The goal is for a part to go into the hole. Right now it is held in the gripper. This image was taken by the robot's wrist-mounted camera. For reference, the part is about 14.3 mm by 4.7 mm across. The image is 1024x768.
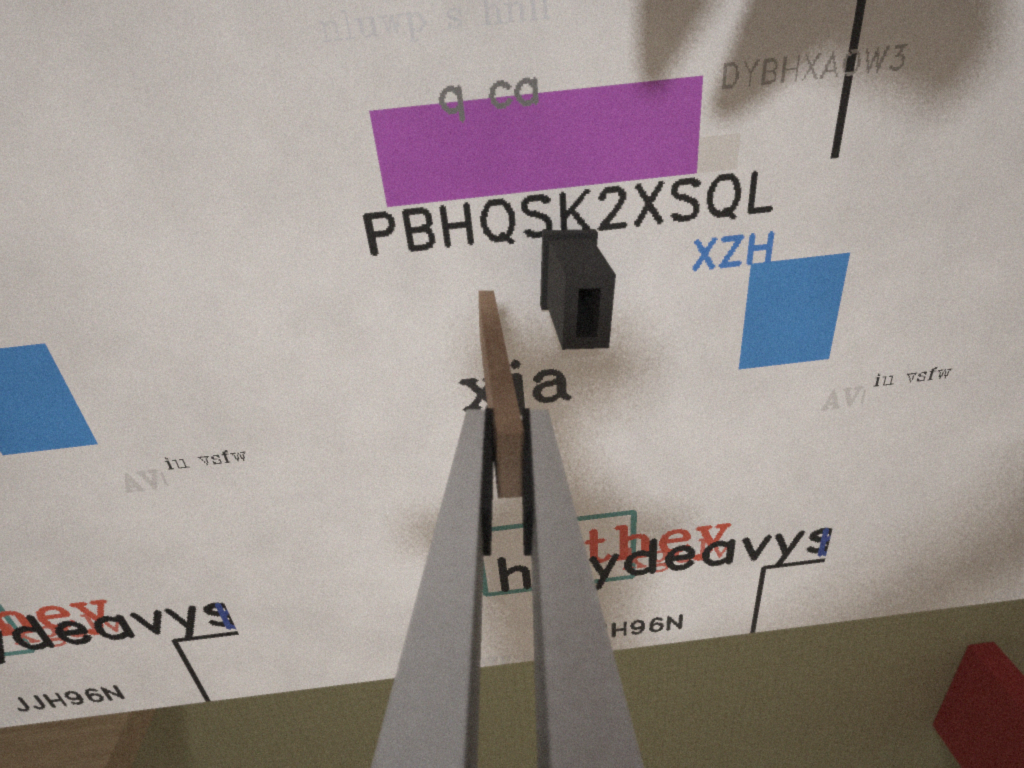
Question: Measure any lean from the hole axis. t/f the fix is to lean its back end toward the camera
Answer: false

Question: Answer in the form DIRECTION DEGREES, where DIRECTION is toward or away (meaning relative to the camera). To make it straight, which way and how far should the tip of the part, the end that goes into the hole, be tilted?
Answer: toward 4.7

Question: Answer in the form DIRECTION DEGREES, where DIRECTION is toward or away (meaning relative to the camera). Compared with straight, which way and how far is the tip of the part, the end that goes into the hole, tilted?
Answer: away 4.7

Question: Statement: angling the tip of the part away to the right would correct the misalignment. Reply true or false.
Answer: true

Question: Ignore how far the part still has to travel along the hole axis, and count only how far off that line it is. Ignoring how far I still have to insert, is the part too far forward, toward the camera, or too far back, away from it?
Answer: It's too far forward.

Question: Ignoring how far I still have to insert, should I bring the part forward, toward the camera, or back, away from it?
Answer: I should bring it back.

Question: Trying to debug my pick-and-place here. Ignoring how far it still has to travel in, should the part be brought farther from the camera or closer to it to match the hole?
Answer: Farther

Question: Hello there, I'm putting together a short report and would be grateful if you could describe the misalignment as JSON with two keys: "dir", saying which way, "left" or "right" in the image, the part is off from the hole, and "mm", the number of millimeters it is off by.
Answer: {"dir": "left", "mm": 30}

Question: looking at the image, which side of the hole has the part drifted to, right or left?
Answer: left
